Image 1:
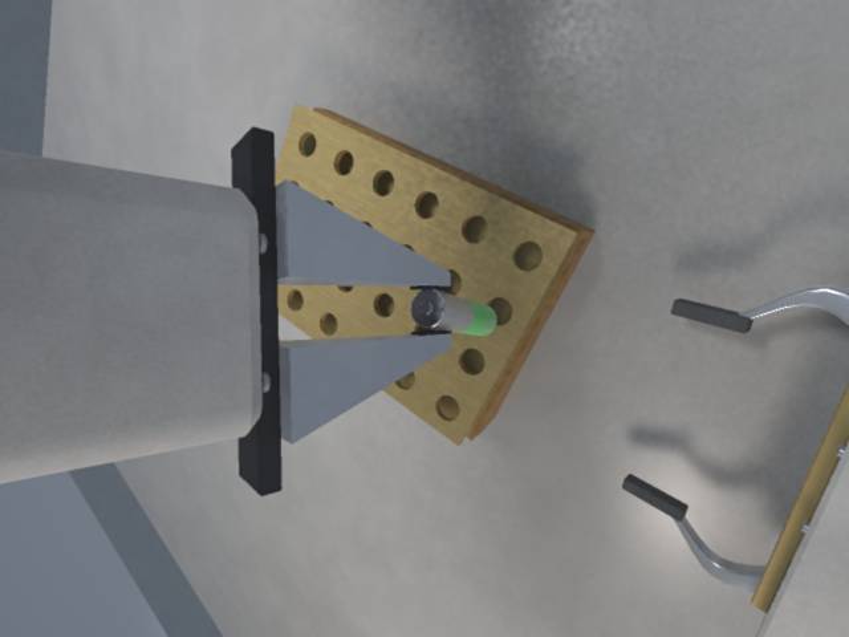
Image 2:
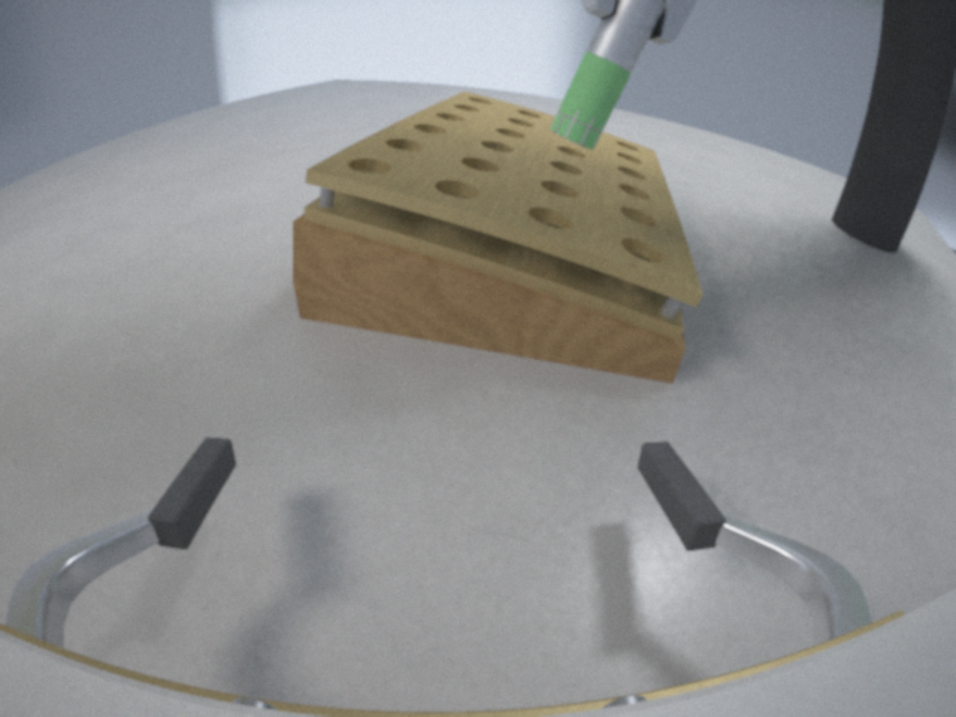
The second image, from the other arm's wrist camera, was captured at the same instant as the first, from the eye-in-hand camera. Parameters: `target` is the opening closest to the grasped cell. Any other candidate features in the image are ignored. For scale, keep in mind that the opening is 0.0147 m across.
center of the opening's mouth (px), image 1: (498, 311)
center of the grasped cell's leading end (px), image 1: (482, 320)
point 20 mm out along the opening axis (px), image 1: (485, 315)
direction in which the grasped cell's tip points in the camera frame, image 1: [0.51, 0.09, 0.86]
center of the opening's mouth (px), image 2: (550, 217)
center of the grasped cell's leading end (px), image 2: (571, 139)
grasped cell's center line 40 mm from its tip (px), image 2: (628, 21)
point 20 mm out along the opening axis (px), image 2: (569, 160)
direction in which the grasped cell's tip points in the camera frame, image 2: [-0.37, 0.76, 0.53]
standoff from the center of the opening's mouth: 26.6 mm
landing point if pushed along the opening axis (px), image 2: (546, 218)
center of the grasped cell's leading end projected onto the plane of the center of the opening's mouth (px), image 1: (499, 314)
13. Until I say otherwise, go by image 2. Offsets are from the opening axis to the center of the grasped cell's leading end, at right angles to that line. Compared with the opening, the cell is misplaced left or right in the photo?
Left
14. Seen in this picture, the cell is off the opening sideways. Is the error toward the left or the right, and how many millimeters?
Toward the left, 1.3 mm
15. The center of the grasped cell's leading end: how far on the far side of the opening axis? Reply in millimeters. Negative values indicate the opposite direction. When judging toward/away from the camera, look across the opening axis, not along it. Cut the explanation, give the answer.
-1.5
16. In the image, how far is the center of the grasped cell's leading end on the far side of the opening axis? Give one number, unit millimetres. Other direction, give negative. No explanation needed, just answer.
-1.5
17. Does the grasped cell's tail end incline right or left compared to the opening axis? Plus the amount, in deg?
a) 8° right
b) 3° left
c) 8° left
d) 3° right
a
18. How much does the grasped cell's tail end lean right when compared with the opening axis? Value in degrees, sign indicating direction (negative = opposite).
8
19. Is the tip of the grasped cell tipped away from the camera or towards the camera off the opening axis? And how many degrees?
towards, 8°
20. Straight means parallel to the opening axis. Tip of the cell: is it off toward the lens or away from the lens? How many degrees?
Toward the lens, 8°
